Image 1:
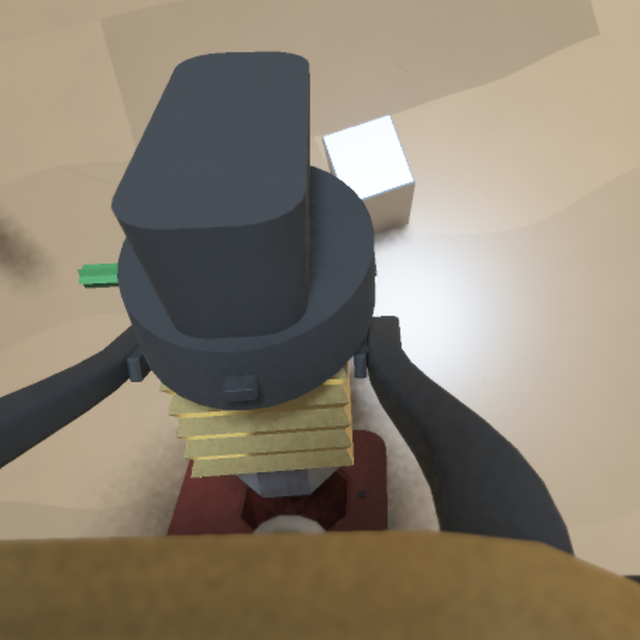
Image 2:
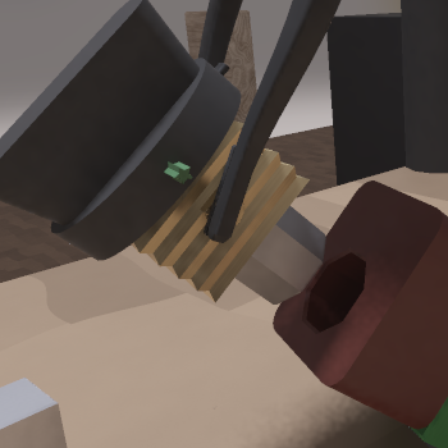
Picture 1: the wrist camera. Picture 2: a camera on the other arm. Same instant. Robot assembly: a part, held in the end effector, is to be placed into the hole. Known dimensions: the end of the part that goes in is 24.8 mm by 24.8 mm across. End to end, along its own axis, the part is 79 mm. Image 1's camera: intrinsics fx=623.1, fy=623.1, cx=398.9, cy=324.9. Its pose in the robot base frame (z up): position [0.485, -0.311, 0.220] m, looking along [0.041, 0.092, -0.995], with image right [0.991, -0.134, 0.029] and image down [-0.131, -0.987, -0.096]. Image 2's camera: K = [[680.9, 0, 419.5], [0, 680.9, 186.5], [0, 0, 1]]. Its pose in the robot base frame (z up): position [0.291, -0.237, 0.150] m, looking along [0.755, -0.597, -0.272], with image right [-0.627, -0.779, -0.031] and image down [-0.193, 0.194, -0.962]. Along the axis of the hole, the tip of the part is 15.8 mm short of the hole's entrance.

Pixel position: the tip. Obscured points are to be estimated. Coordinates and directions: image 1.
(289, 451)
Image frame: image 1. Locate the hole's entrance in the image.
(295, 496)
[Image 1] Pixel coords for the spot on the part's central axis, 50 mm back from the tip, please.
(258, 279)
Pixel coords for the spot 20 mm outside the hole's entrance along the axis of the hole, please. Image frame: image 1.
(287, 439)
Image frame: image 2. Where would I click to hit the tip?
(294, 266)
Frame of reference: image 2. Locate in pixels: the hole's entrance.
(333, 289)
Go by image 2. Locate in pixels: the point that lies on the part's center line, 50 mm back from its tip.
(158, 163)
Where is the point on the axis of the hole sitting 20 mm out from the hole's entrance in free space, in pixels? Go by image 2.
(284, 259)
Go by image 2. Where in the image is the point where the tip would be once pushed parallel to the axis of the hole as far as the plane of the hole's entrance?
(333, 289)
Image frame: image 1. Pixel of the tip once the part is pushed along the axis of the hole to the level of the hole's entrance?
(295, 495)
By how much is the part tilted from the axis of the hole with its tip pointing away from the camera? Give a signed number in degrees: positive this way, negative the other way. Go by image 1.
5
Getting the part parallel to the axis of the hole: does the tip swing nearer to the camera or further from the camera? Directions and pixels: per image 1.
Nearer
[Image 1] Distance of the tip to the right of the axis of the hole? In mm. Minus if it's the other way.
0
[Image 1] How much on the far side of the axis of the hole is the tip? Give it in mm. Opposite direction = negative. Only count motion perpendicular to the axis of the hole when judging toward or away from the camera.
0
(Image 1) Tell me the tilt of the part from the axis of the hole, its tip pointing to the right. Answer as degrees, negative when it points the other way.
1
